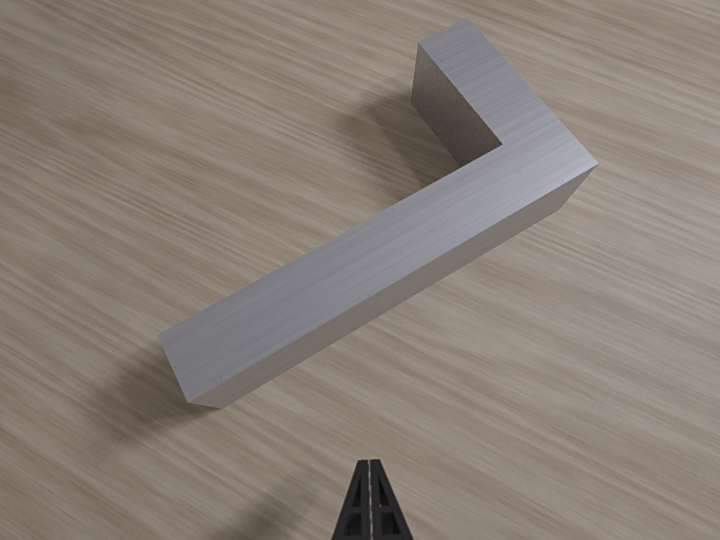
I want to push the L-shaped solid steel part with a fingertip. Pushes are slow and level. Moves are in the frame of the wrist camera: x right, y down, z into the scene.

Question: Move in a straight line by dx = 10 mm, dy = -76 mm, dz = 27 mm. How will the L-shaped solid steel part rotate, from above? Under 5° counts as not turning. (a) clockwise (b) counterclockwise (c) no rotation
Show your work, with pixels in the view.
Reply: The push goes from (369, 471) to (396, 214).
In the view, it goes mostly up.
The center of mass is at (412, 218). Projected to the push's height, it's at (415, 204).
The push's line passes left of the center of mass.
Pushing up, left of the center of mass, turns it clockwise.
Answer: a
